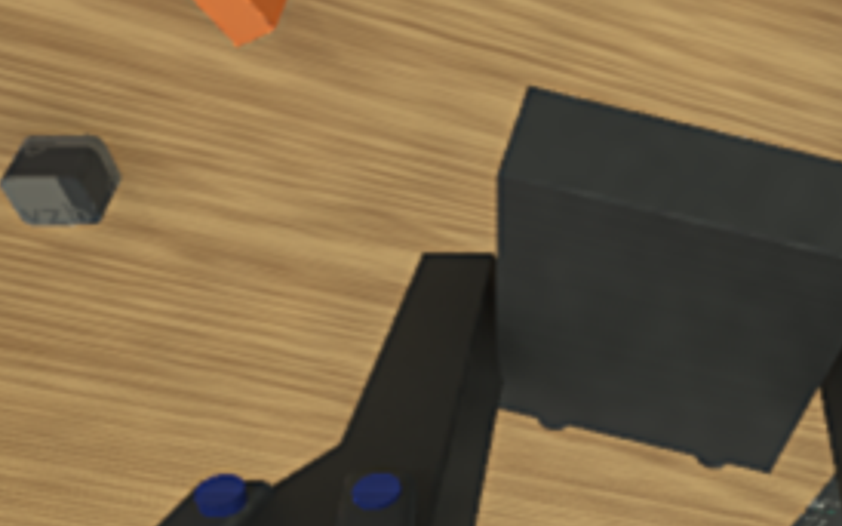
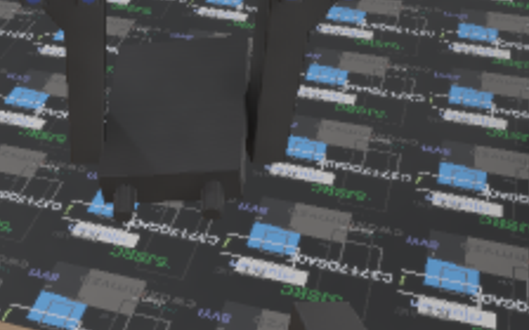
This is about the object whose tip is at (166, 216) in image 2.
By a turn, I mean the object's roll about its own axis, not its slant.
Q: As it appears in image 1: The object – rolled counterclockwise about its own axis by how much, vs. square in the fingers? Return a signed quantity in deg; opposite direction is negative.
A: -11
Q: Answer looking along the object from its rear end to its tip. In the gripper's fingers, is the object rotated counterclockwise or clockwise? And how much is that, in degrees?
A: 11° clockwise
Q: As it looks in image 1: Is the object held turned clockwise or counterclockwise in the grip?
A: clockwise
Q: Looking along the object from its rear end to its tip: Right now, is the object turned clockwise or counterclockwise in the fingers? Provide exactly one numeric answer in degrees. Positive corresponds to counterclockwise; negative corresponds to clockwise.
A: -11
